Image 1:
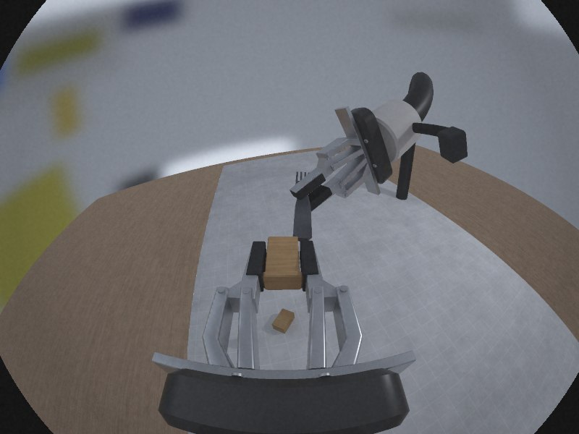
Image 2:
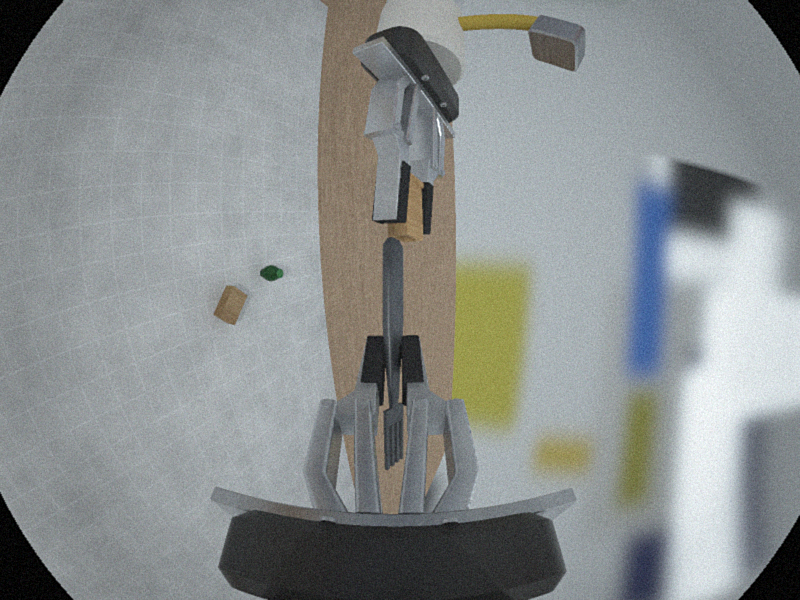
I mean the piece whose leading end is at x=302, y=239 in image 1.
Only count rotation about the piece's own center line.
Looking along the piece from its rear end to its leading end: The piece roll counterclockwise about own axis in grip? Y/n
Yes
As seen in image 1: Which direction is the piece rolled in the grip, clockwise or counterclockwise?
Clockwise
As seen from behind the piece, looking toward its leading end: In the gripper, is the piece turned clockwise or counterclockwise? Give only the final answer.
Counterclockwise
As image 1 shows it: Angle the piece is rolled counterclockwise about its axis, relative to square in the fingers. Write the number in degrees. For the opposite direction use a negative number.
-30
